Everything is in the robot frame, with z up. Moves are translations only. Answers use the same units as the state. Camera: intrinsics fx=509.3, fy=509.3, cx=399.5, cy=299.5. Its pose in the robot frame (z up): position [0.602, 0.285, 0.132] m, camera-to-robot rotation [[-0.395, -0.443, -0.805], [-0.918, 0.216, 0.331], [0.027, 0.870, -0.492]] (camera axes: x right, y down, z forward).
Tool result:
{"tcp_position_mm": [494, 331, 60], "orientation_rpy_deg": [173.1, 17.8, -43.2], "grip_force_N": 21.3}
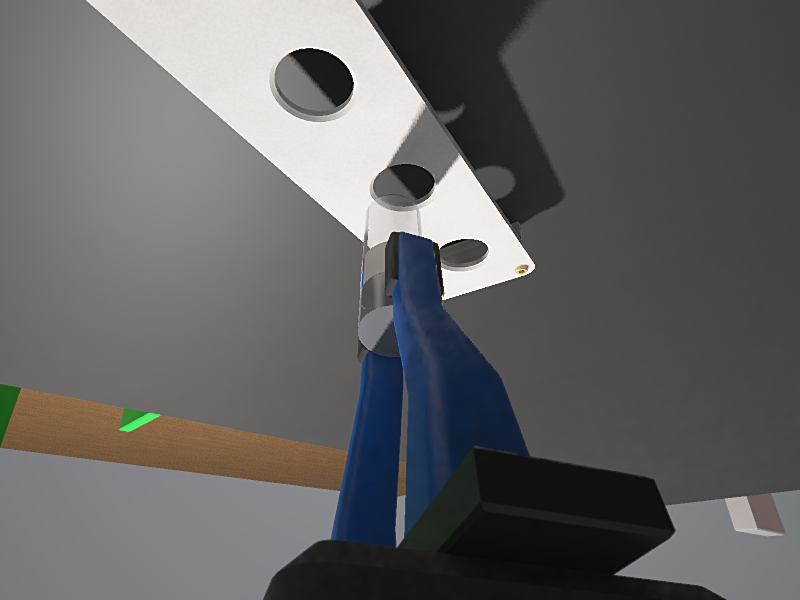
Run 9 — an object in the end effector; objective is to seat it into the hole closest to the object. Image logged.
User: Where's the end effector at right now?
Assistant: [494, 331, 60]

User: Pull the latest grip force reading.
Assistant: 21.3 N
